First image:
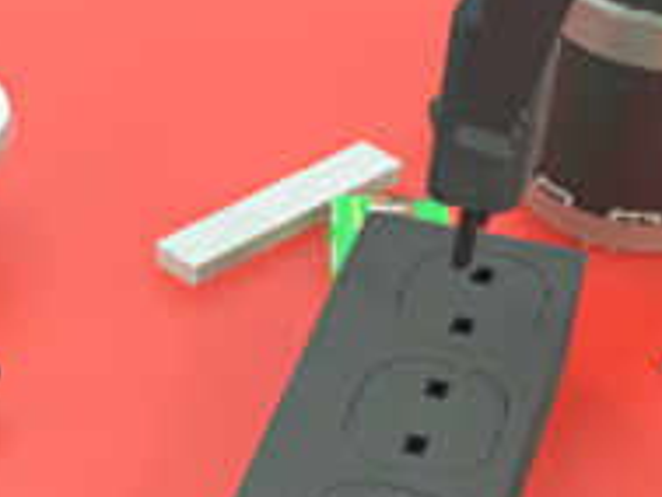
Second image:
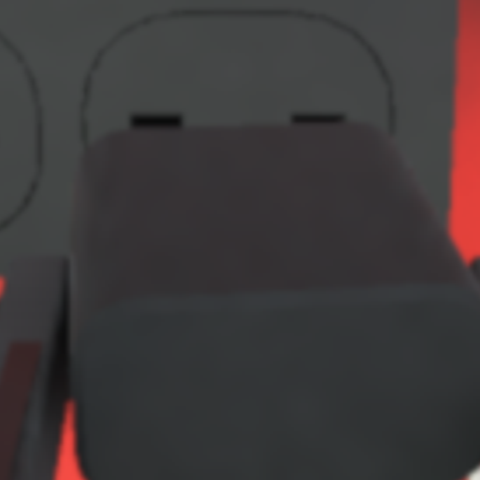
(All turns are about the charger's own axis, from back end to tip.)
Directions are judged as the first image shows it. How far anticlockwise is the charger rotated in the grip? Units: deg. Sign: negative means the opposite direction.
0
